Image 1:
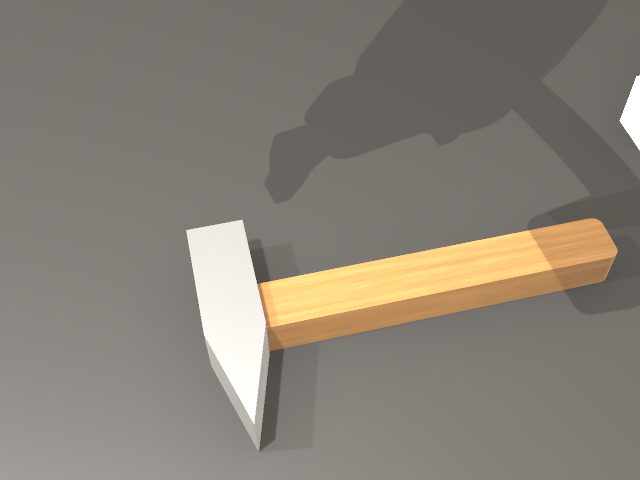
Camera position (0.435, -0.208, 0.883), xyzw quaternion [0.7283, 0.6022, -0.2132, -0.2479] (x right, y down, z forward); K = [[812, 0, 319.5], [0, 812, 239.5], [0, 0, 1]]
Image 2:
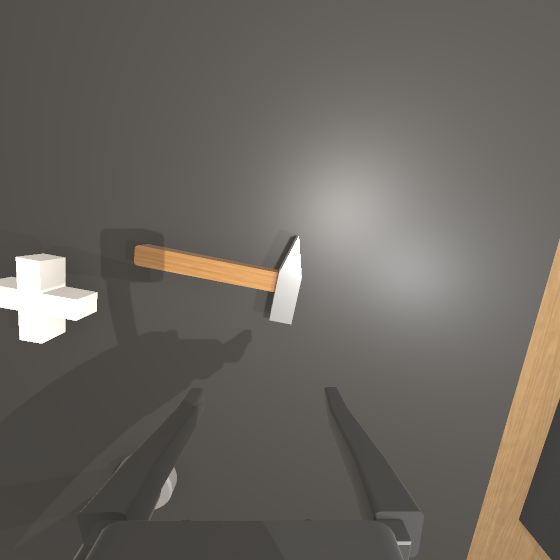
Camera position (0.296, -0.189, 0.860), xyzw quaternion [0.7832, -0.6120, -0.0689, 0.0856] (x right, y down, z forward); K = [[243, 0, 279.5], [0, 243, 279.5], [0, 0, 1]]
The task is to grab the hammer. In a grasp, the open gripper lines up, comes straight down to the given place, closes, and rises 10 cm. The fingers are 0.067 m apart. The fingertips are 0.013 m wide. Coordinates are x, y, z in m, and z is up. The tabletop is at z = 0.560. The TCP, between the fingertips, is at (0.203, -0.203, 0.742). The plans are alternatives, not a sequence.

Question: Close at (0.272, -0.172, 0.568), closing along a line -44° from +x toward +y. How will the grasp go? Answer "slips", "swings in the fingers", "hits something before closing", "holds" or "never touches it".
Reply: hits something before closing

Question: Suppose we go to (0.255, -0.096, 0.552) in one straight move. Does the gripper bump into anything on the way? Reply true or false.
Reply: true

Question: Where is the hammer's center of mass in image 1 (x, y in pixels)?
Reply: (252, 310)

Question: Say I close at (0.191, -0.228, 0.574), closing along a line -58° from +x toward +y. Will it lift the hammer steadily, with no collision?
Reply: No.

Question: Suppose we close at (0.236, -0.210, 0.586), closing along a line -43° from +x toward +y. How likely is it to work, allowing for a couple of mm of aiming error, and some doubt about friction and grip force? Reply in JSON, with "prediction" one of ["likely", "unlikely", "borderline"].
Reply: {"prediction": "borderline"}

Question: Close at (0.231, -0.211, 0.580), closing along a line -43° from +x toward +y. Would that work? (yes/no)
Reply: yes
